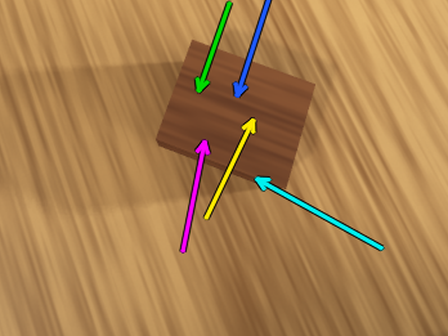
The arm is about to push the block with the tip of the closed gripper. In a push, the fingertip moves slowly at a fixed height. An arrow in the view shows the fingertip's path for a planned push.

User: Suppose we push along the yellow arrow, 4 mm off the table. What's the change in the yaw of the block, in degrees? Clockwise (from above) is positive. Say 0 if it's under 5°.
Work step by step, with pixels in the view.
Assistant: The push goes from [206, 217] to [253, 120].
In the view, it goes mostly up.
The center of mass is at [231, 117]. Projected to the push's height, it's at [228, 121].
The push's line passes right of the center of mass.
Pushing up, right of the center of mass, turns it counterclockwise.
Answer: -23
